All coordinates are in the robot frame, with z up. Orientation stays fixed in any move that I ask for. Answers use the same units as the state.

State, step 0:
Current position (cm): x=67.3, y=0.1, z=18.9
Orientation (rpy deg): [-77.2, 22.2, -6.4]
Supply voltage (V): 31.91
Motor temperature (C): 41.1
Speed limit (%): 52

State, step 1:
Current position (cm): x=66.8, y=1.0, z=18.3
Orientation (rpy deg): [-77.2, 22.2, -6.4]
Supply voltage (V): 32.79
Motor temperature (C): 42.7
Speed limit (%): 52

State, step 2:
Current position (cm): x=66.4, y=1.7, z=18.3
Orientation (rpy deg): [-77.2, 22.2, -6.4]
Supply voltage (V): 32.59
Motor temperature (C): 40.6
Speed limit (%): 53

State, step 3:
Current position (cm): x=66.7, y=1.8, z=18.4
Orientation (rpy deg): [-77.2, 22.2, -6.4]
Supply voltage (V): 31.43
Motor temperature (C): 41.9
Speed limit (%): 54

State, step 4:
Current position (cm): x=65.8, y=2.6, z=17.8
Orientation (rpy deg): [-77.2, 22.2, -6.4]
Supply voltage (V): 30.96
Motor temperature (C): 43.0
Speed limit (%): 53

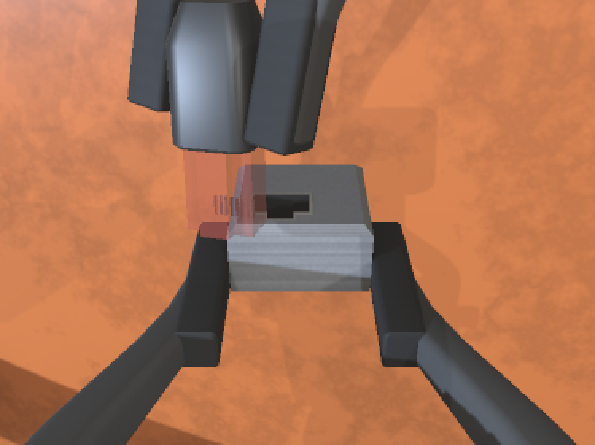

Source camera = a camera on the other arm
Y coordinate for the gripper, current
2.6

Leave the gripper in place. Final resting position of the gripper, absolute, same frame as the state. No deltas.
x=65.8, y=2.6, z=17.8

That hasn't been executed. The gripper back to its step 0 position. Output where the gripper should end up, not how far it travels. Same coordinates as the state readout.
x=67.3, y=0.1, z=18.9
